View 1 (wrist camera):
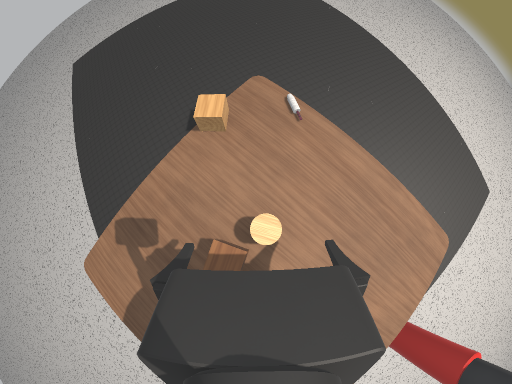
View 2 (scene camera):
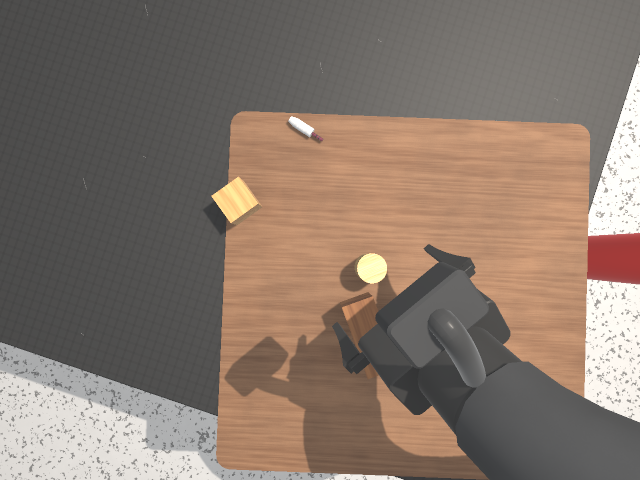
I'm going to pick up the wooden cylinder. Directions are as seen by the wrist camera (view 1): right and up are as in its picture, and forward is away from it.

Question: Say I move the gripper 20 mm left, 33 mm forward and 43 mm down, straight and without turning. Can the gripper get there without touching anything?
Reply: Yes.
